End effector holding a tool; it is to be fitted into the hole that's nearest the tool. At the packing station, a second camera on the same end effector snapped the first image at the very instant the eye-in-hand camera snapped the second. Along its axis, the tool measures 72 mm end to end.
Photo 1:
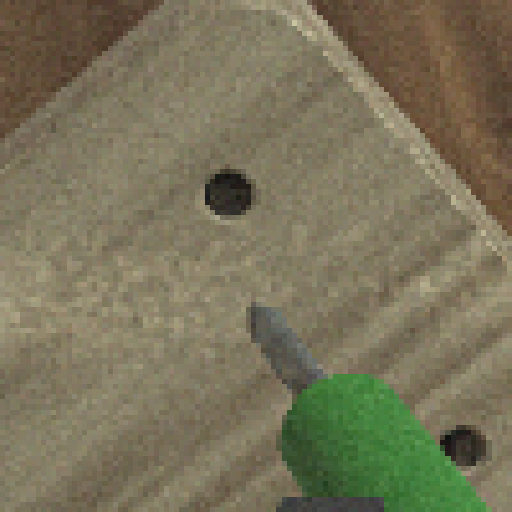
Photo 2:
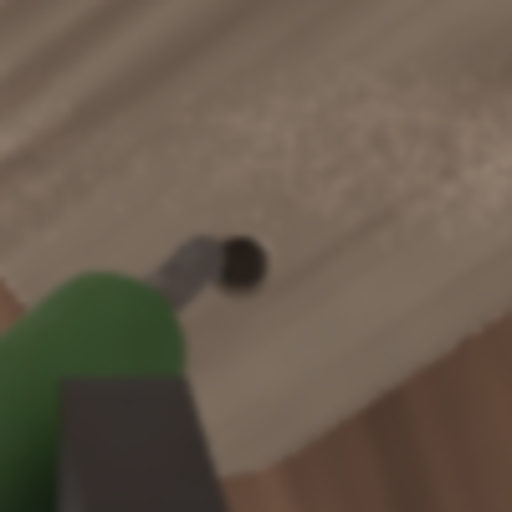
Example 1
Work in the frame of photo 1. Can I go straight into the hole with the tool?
No. Swing the tool's back end 13° left and 2° towards the camera, pivoting on its tip. Move the tool 2 mm left and 6 mm towards the camera. Then guide it straight in.
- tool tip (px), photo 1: (252, 305)
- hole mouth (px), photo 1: (228, 196)
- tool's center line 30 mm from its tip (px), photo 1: (364, 462)
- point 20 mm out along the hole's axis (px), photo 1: (227, 266)
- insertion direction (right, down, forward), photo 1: [-0.14, -0.32, 0.94]
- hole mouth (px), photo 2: (240, 265)
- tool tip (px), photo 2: (218, 241)
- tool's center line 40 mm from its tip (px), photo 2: (24, 431)
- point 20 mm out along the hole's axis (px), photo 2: (240, 363)
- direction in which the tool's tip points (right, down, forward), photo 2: [0.36, -0.20, 0.91]
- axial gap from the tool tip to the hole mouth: 13 mm
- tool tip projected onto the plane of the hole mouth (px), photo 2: (220, 187)
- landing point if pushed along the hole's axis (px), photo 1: (250, 259)
